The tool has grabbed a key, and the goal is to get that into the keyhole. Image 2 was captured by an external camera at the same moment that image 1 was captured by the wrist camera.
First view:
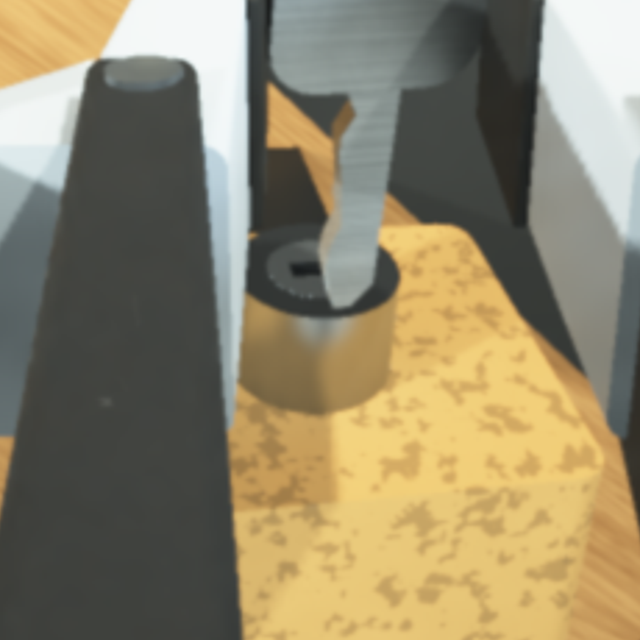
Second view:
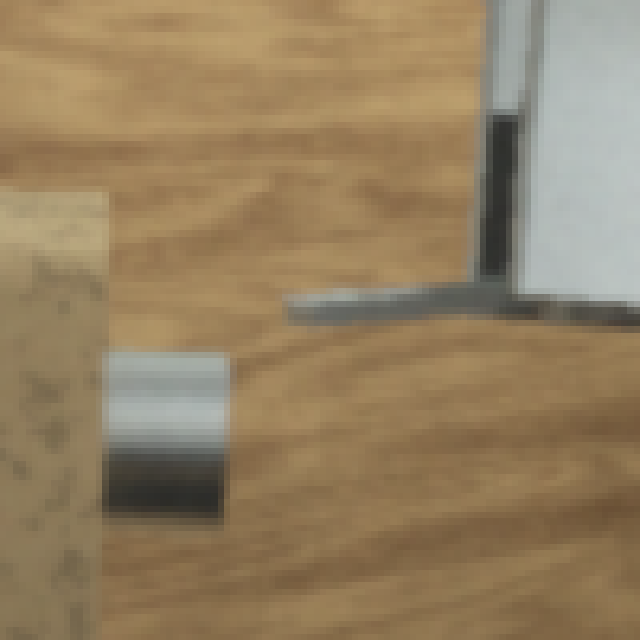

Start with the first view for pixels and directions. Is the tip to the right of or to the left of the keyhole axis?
right
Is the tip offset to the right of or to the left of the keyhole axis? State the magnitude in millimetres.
2.8 mm right
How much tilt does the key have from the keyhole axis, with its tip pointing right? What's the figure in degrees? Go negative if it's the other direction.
-1.5
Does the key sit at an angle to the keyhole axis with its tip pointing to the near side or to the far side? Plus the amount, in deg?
6.9° to the far side
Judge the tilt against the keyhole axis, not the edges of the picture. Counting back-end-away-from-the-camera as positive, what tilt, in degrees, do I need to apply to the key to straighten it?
6.9 degrees
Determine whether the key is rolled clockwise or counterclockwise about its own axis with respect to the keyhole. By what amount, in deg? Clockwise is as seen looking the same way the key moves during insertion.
3.1° counterclockwise
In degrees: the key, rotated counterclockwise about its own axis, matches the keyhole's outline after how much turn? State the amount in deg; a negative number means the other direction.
-3.1
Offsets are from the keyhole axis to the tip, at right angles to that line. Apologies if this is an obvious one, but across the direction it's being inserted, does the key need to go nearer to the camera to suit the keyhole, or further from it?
further
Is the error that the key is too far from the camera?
No
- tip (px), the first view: (338, 298)
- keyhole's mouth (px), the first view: (316, 268)
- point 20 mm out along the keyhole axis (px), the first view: (328, 122)
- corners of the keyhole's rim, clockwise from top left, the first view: (287, 263), (339, 260), (345, 274), (292, 277)
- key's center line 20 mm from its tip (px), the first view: (357, 147)
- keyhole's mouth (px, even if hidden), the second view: (224, 445)
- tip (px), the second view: (284, 313)
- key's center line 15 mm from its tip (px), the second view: (418, 301)
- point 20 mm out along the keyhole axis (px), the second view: (402, 452)
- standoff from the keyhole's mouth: 6.1 mm
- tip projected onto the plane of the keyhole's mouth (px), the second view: (229, 311)
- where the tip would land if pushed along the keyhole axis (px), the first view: (334, 344)
